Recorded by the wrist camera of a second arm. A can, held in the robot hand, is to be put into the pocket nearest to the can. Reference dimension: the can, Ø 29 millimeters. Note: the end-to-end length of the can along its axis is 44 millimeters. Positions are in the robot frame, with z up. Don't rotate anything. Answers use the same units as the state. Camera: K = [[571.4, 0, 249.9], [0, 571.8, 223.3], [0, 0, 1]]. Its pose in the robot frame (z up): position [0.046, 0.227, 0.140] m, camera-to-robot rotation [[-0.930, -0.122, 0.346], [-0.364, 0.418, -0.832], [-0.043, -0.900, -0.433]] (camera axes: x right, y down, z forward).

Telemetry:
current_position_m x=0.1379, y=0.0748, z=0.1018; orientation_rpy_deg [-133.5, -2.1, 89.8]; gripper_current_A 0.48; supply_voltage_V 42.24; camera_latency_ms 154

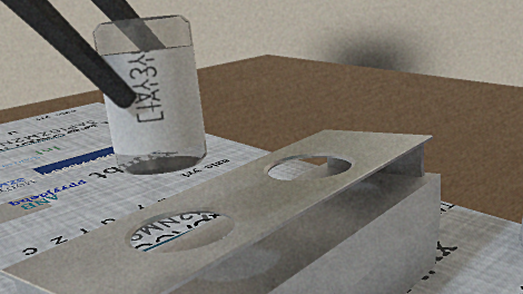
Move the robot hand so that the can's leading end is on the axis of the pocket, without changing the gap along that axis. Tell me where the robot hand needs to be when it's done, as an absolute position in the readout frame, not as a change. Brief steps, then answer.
Now at x=0.1379, y=0.0748, z=0.1018
Move by x=0.0001, y=-0.0045, z=-0.0002
x: 0.1379 + 0.0001 = 0.1380
y: 0.0748 - 0.0045 = 0.0703
z: 0.1018 - 0.0002 = 0.1016
So: x=0.1380, y=0.0703, z=0.1016
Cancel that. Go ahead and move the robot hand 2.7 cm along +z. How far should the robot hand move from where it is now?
x=0.0000, y=0.0000, z=0.0270
